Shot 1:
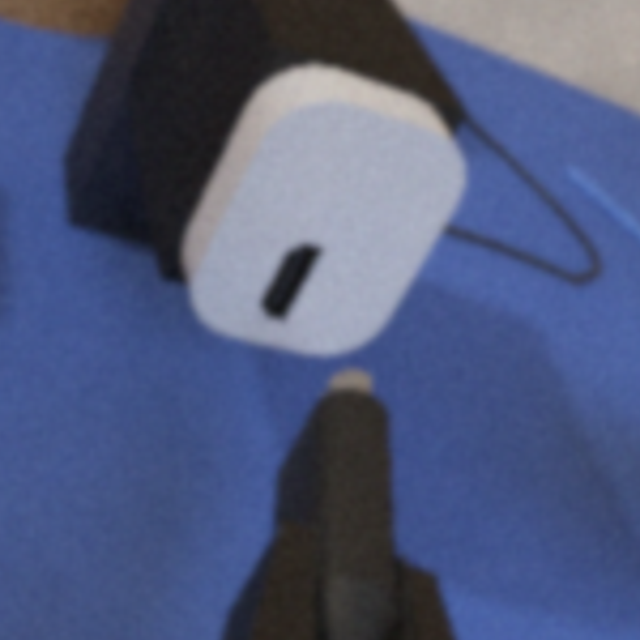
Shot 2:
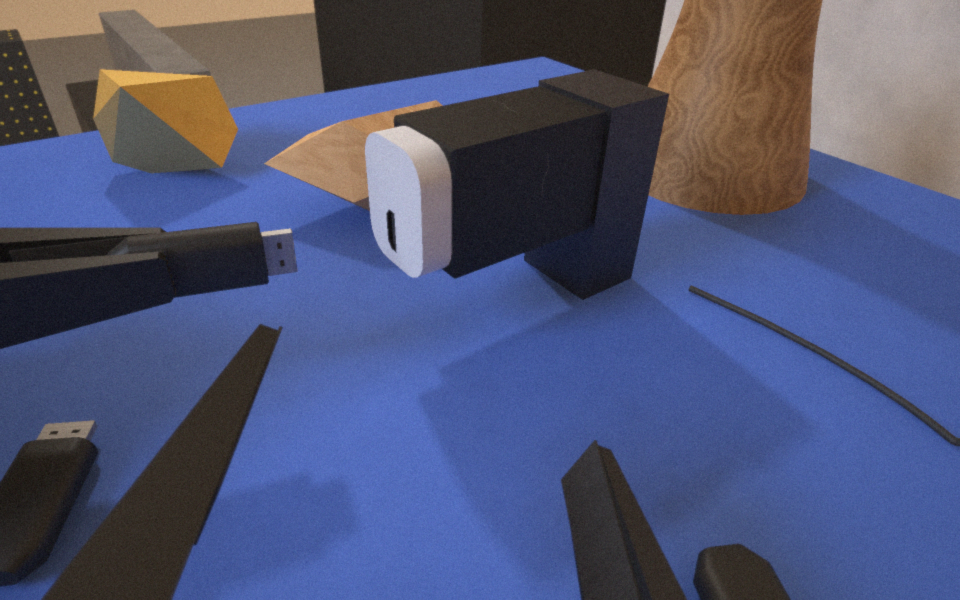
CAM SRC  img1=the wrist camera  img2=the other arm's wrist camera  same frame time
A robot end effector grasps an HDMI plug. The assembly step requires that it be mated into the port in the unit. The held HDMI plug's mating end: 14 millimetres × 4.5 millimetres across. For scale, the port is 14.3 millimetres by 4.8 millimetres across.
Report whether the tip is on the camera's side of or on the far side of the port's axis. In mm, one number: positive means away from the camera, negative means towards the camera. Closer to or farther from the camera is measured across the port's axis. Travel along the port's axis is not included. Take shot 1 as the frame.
-3.2

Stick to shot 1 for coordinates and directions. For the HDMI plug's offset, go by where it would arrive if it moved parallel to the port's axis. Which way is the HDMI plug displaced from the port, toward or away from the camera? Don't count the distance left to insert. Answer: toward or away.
toward

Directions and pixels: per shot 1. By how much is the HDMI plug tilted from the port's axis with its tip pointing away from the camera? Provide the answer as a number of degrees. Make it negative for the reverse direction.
12
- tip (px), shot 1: (333, 407)
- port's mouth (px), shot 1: (288, 281)
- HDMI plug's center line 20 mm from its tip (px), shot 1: (331, 501)
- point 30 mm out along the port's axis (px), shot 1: (331, 408)
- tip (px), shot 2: (294, 249)
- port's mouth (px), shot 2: (391, 230)
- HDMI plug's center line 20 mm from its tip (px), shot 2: (225, 258)
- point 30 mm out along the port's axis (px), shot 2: (307, 256)
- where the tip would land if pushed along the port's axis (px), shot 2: (388, 220)
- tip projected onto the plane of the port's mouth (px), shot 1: (285, 265)

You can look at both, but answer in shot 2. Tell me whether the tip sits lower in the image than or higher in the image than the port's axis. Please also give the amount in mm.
higher, 3.2 mm

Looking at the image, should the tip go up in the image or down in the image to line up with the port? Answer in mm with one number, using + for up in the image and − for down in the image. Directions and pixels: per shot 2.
-3.2
